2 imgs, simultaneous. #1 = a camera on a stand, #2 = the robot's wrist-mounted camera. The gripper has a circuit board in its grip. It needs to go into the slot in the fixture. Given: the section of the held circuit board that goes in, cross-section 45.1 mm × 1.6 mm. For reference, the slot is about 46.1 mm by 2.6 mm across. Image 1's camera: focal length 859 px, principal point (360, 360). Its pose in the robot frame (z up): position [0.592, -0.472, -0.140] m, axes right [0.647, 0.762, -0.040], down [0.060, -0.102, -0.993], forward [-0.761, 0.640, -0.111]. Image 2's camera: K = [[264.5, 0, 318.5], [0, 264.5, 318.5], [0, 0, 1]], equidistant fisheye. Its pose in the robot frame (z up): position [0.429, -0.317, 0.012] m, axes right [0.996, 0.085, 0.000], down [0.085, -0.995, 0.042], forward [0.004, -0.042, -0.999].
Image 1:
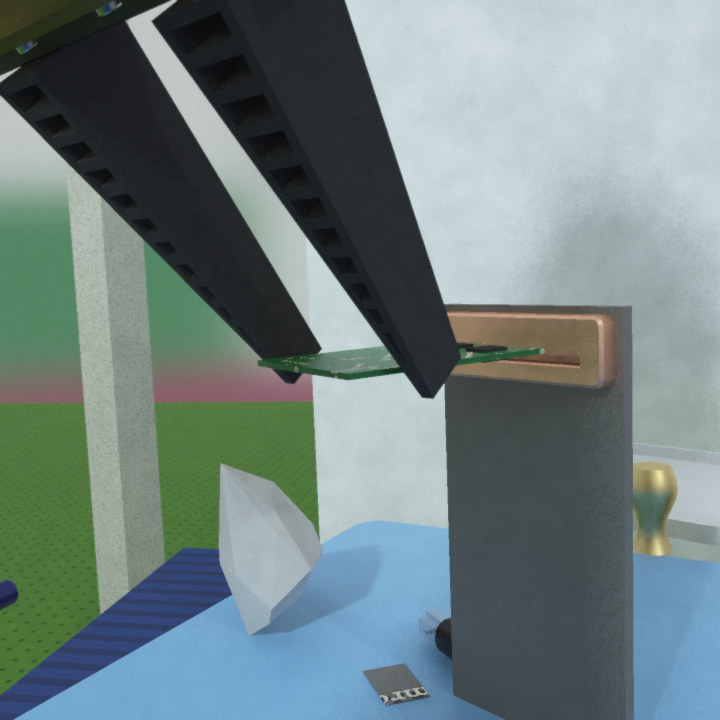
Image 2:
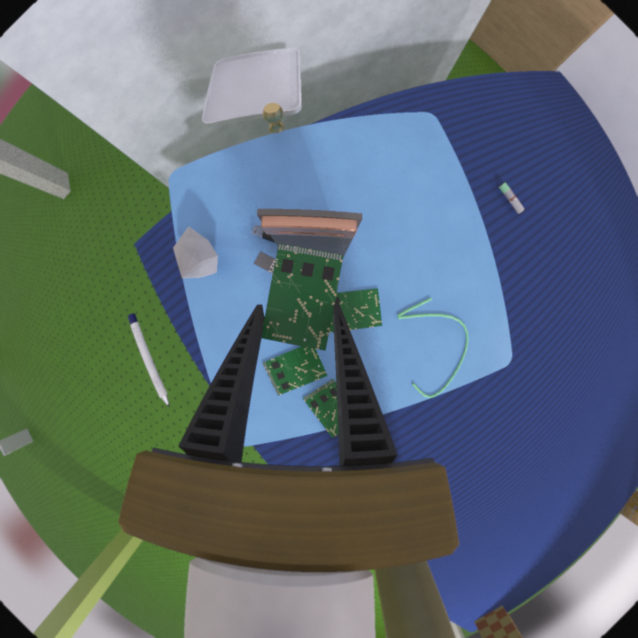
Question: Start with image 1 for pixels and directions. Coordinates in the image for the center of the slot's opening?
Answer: (514, 357)
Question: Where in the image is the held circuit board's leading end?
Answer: (488, 346)
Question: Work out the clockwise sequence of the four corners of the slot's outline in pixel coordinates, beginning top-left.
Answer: (458, 349), (578, 357), (578, 366), (459, 357)
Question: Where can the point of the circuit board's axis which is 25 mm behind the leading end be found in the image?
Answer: (423, 354)
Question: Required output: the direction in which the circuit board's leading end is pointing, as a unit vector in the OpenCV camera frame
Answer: [0.82, -0.10, 0.56]
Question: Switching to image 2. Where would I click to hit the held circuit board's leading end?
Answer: (311, 249)
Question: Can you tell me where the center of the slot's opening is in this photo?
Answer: (311, 233)
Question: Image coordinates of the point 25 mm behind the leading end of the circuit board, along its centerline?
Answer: (304, 284)
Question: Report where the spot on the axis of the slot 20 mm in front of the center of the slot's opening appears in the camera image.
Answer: (310, 260)
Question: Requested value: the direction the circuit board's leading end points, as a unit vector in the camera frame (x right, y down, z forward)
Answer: [0.18, -0.98, -0.05]
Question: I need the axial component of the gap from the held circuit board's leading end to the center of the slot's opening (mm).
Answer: 12.7
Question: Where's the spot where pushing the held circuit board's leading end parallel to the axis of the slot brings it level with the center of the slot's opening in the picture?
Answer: (312, 231)
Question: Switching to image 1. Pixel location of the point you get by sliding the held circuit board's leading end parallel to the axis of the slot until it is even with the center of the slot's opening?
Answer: (515, 342)
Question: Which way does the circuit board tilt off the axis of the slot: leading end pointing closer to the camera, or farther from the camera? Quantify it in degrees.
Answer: 7 degrees closer
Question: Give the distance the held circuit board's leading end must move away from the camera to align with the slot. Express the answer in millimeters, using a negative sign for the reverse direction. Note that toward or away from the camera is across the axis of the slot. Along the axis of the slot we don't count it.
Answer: 1.2
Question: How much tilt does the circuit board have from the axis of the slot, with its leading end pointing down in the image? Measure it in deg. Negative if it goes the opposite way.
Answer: 1
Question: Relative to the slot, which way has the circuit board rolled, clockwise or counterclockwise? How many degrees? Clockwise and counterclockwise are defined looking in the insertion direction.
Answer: 0 degrees
